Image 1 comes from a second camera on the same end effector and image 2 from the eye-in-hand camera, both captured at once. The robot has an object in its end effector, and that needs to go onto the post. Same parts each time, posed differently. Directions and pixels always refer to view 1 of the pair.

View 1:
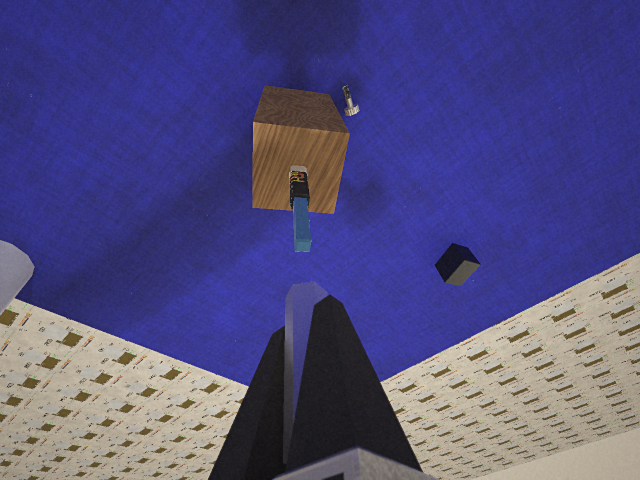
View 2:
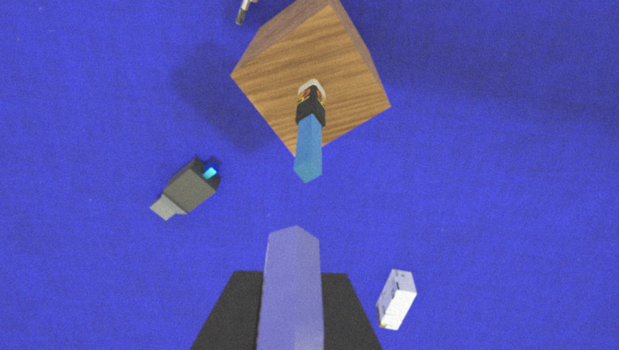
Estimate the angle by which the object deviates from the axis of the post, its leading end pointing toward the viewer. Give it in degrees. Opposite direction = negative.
2.5
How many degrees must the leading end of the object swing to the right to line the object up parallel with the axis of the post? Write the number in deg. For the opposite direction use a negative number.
-0.7
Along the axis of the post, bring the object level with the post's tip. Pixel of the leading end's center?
(302, 239)

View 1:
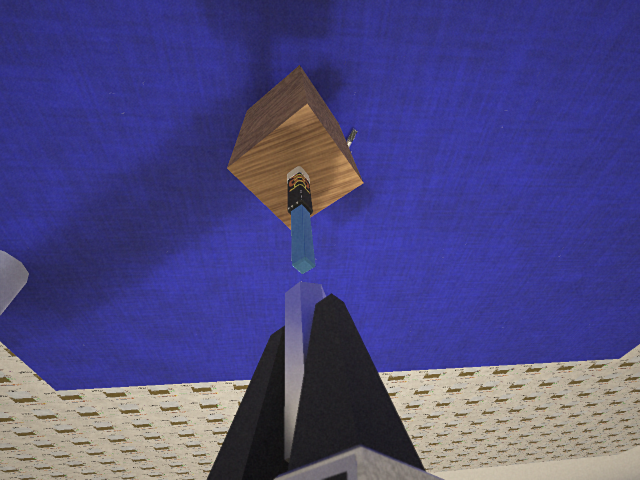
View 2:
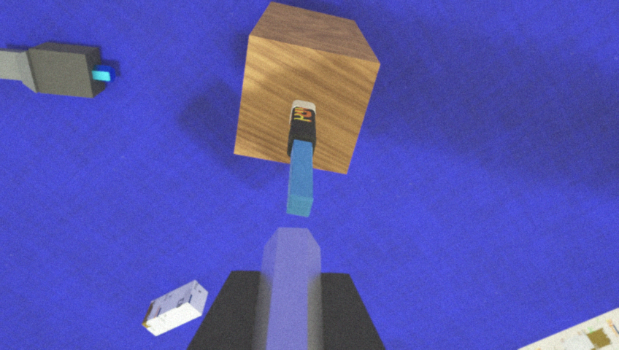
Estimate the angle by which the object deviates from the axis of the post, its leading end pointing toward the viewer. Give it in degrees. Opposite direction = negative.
0.0
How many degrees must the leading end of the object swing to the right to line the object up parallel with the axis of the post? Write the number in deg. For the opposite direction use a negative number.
0.0
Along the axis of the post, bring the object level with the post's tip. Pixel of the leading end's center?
(304, 263)

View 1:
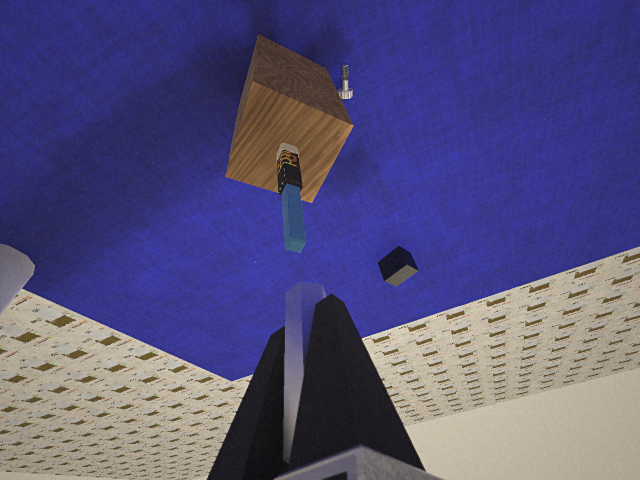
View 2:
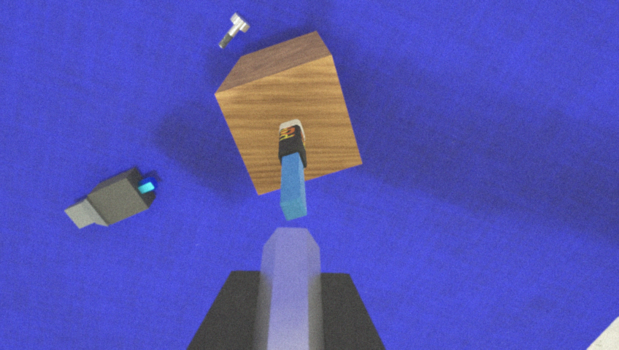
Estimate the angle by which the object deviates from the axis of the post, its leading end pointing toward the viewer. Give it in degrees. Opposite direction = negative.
-4.8
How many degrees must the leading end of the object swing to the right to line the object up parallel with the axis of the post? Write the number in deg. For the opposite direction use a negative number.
-2.5
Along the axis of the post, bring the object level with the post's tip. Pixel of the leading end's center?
(301, 248)

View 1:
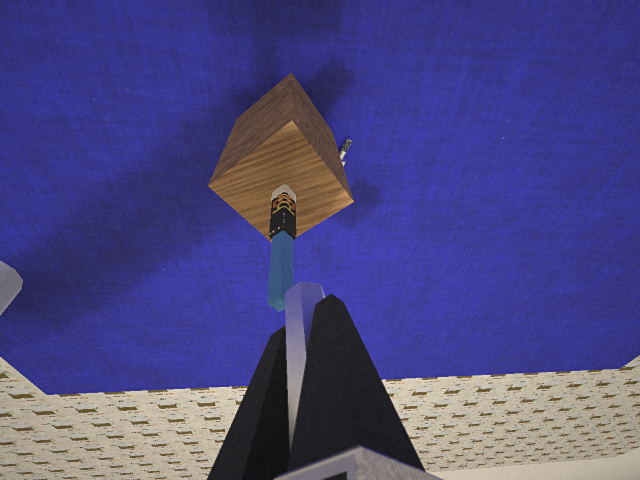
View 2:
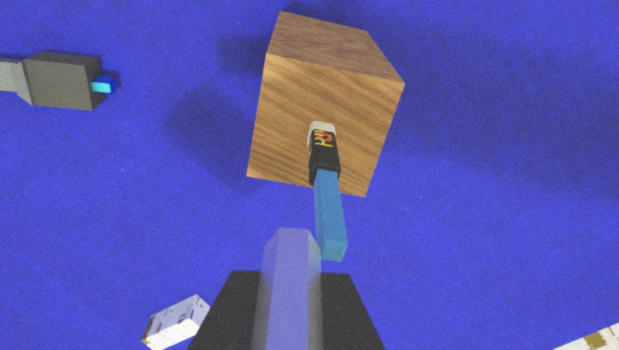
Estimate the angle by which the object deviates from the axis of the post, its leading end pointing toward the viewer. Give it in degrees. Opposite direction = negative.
0.6
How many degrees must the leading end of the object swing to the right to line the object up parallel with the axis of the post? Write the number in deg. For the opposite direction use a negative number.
2.3
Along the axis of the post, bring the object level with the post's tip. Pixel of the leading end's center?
(305, 292)

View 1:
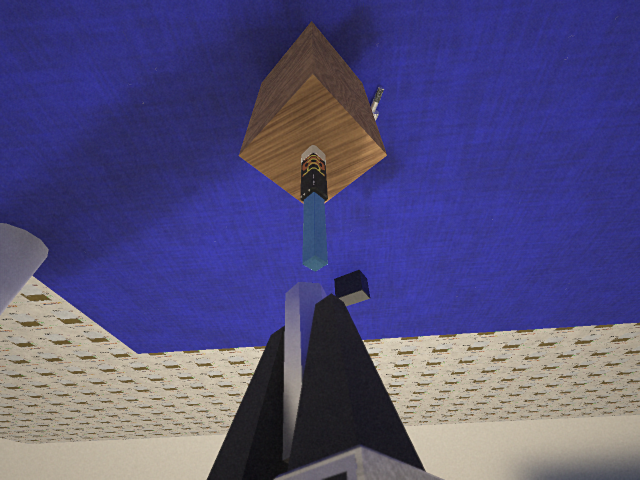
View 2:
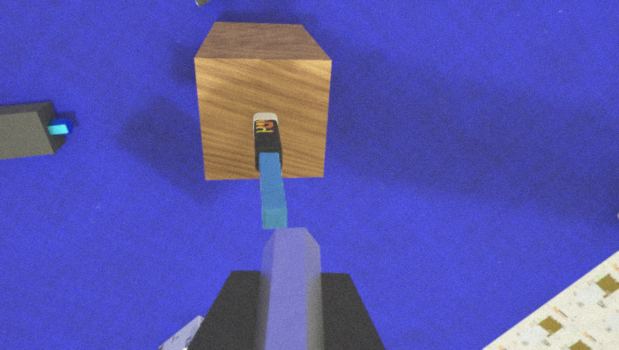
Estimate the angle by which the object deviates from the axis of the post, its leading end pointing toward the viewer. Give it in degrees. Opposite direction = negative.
-6.6
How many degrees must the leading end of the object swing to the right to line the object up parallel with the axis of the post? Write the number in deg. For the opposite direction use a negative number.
2.9
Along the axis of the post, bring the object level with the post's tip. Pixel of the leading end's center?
(306, 269)

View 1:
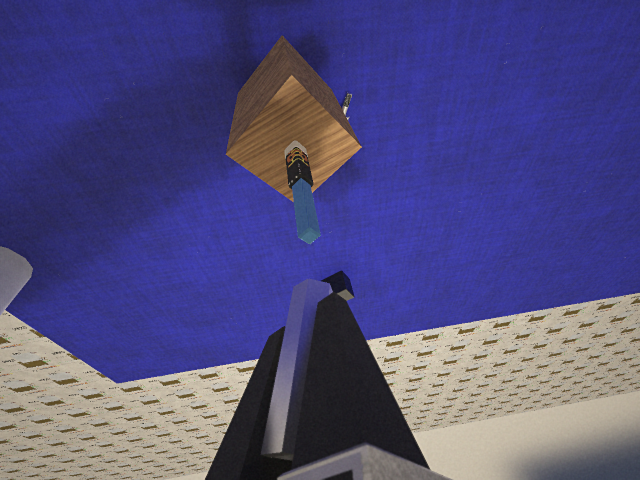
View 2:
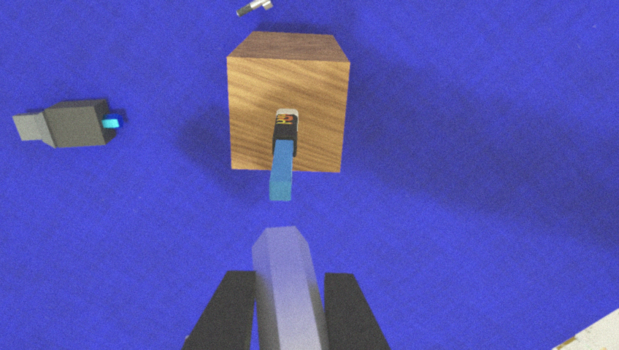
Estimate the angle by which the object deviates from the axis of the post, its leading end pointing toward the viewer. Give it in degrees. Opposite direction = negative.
-1.1
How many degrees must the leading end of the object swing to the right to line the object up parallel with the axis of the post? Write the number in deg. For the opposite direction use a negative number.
-13.0
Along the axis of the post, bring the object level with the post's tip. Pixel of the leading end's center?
(306, 238)
